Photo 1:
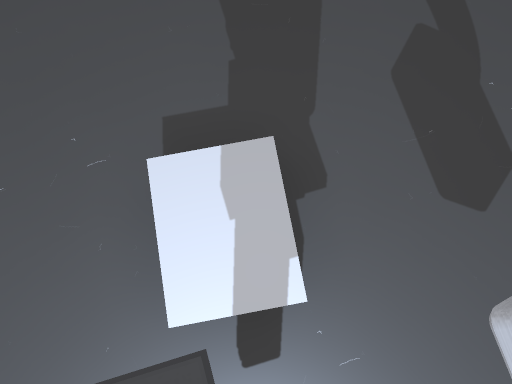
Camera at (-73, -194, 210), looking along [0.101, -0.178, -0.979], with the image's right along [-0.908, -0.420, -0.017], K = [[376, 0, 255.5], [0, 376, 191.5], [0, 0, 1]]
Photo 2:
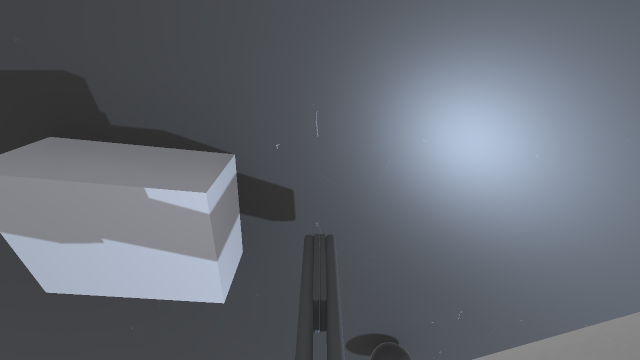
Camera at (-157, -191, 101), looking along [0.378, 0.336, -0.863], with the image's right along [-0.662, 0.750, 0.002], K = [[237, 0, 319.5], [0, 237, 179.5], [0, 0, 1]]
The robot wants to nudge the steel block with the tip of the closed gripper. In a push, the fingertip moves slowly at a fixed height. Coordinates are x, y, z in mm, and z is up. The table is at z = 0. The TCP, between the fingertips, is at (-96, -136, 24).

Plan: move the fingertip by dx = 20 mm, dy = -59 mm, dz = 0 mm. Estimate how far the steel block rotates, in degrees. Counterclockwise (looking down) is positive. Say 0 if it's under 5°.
15
